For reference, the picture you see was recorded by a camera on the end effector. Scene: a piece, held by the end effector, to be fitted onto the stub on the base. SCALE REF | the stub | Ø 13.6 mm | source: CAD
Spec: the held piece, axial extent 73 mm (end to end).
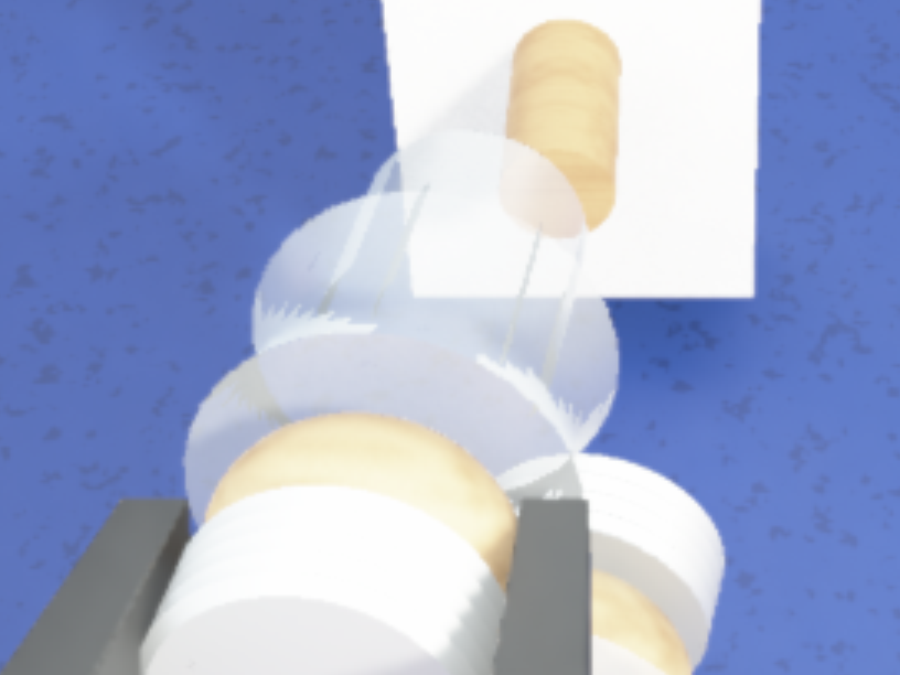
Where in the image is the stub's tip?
[557, 194]
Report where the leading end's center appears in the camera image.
[476, 226]
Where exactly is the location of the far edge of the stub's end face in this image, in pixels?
[552, 238]
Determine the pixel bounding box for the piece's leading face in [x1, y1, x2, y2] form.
[366, 129, 586, 318]
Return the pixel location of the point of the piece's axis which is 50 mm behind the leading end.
[373, 529]
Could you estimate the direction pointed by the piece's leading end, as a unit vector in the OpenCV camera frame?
[0.10, -0.49, 0.87]
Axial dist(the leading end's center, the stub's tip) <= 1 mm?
no
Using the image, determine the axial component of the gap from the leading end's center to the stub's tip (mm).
13.3 mm
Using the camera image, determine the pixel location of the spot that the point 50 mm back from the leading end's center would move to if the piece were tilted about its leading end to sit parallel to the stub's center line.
[434, 590]
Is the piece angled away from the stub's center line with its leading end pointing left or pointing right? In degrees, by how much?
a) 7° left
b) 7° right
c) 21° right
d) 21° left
b
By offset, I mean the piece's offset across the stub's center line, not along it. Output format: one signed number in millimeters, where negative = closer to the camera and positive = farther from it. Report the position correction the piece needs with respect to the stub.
5.9
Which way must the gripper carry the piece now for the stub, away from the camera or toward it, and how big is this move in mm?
Away from the camera, 5.9 mm.
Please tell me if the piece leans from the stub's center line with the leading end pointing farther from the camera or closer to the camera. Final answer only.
farther
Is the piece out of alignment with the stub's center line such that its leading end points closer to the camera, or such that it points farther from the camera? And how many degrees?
farther, 8°
